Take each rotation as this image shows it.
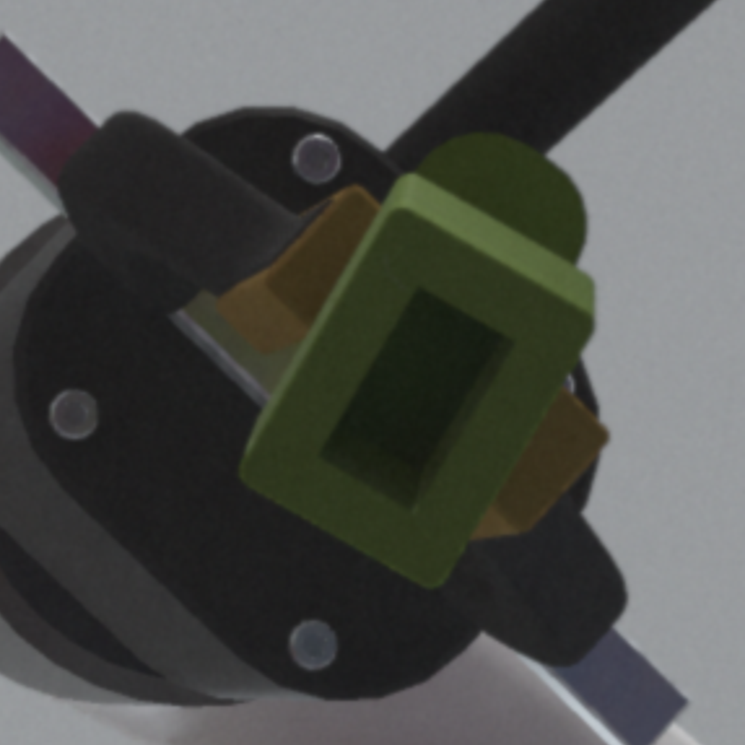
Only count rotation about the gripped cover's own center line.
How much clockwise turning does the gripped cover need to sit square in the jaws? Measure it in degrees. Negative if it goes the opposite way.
15
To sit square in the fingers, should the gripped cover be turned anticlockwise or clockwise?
clockwise
